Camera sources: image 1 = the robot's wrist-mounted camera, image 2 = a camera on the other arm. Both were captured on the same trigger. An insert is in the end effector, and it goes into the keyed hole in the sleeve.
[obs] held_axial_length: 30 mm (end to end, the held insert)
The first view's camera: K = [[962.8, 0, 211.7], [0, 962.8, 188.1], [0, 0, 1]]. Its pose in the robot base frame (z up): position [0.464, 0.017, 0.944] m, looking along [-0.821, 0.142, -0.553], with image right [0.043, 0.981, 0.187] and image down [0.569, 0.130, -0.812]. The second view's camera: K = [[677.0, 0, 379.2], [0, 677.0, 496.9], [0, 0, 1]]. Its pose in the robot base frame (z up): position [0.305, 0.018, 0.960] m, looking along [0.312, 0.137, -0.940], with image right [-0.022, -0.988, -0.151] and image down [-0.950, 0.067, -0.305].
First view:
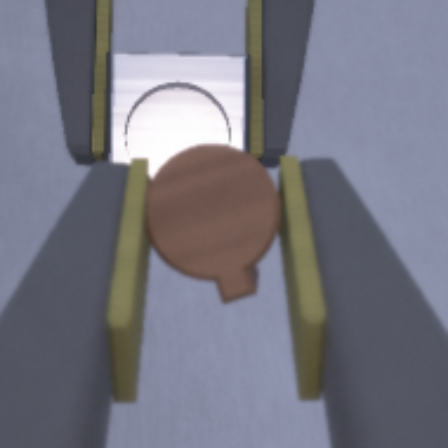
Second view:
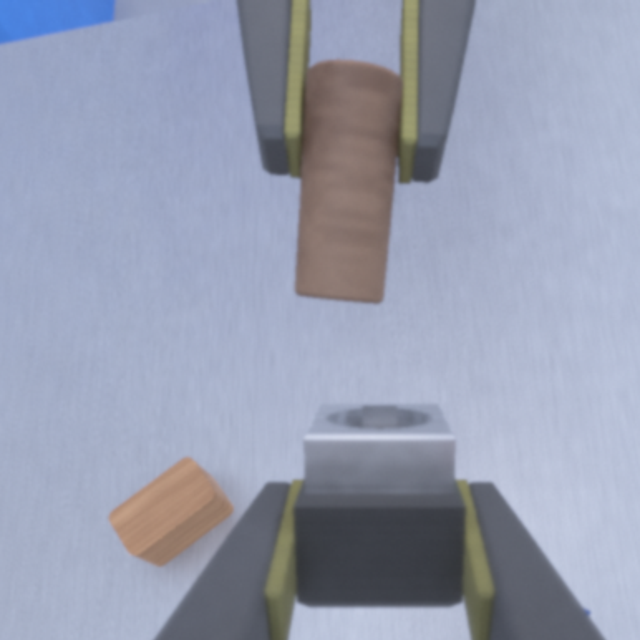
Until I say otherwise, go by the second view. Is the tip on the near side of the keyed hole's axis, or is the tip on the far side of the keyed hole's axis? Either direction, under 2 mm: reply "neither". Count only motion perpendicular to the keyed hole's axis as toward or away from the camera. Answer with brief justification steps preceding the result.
Tip at x=338, y=299, keyed hole at x=379, y=417
Gap along the axis ≈ 15.9 mm
Pushed straight in, it lands at x=340, y=404
Its miss has a component of 13.3 px to the far side
Scale that way ≈ 1.23 px/mm
Offset = 13.3 / 1.23 = 10.8 mm
=> far side
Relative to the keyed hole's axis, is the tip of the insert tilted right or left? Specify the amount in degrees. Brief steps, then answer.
Tip at x=338, y=299
20 mm back along its center line: x=350, y=153
If it were straight, that would be at x=336, y=152
The difference has a component of 13.7 px right
At about 7.06 px/mm, that's 13.7 / 7.06 = 1.9 mm
Its back end leans asin(1.9 / 20) = 5° that way, so its tip points left
=> 5° left
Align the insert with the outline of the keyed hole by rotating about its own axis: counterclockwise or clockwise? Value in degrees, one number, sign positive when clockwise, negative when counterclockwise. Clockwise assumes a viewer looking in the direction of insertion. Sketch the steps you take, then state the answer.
Across its tip, its midline runs from x=299, y=296 to x=377, y=303
Matched to the keyed hole, that would run from x=298, y=295 to x=379, y=303
So it's rolled about 19° counterclockwise
=> +19
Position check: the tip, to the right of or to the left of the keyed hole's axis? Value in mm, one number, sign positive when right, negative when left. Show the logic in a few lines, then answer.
Tip at x=338, y=299, keyed hole at x=379, y=417
Gap along the axis ≈ 15.9 mm
Pushed straight in, it lands at x=340, y=404
Its miss has a component of 38.7 px left
Scale that way ≈ 6.65 px/mm
Offset = 38.7 / 6.65 = 5.8 mm
=> -5.8
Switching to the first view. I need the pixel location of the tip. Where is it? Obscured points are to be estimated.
x=224, y=209
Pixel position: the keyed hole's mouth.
x=177, y=135
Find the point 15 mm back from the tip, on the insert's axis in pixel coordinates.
x=218, y=210
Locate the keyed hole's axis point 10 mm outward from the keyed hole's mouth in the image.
x=178, y=129
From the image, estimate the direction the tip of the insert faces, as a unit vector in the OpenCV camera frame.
[0.06, 0.01, 1.00]
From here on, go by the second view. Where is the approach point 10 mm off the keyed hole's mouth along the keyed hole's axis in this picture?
x=379, y=346
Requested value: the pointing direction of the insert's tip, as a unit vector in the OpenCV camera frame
[-0.10, 0.95, 0.29]
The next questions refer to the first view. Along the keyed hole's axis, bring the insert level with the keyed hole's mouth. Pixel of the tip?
x=219, y=209
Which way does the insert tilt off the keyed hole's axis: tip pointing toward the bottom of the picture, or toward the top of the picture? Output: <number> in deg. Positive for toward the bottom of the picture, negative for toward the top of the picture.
-1
